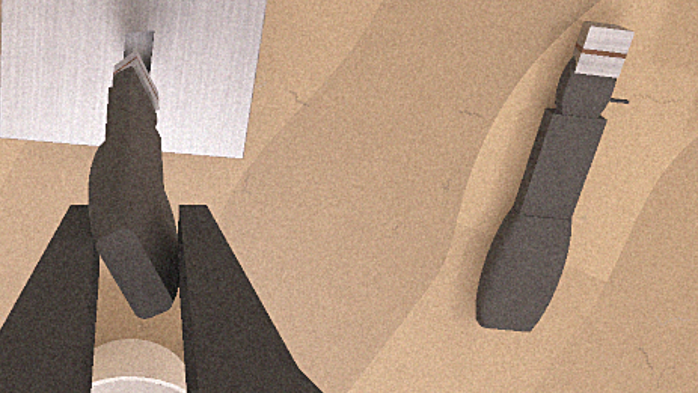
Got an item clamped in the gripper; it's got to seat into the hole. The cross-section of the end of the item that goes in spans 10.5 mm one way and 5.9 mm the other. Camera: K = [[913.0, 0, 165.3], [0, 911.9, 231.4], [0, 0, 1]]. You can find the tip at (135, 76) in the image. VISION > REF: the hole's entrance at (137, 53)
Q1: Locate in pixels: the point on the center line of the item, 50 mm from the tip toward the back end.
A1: (135, 176)
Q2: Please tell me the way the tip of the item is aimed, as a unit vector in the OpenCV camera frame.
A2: [-0.03, -0.48, 0.88]
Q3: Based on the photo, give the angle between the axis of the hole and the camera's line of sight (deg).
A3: 16°
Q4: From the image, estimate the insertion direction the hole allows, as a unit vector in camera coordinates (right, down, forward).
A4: [-0.03, -0.45, 0.89]
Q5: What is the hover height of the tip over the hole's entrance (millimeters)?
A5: 9.7 mm
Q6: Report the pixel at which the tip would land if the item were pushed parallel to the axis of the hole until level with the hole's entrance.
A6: (135, 63)
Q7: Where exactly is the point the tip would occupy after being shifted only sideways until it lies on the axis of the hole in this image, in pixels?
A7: (137, 66)
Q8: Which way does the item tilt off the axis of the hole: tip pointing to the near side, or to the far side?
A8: near side
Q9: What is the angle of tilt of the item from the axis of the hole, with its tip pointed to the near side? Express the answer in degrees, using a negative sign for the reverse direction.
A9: 2
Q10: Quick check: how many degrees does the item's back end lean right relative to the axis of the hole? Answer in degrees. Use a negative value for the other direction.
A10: 0
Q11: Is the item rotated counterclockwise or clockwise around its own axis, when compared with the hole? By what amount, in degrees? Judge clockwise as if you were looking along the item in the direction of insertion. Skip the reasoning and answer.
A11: counterclockwise, 31°
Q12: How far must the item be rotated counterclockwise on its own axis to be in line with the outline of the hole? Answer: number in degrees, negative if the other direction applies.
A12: -31
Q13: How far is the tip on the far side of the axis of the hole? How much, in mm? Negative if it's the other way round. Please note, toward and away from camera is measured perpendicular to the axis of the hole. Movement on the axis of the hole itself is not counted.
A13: 2.2
